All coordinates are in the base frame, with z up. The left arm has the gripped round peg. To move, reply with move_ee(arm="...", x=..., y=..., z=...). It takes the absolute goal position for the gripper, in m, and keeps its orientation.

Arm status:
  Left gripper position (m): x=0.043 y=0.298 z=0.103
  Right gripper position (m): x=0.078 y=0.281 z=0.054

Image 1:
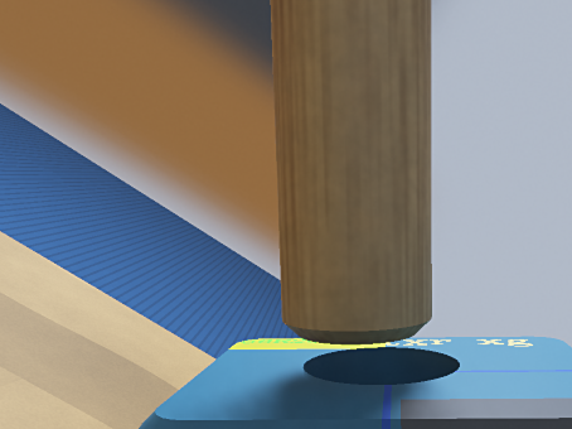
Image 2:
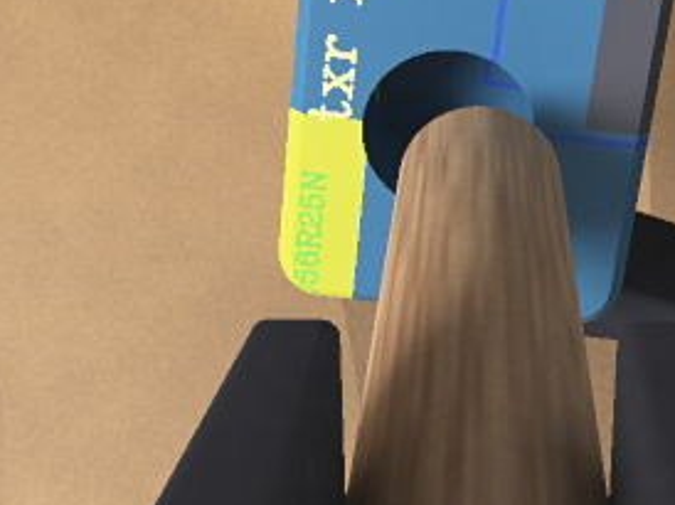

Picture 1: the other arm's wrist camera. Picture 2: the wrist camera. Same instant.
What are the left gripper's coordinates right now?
x=0.043 y=0.298 z=0.103
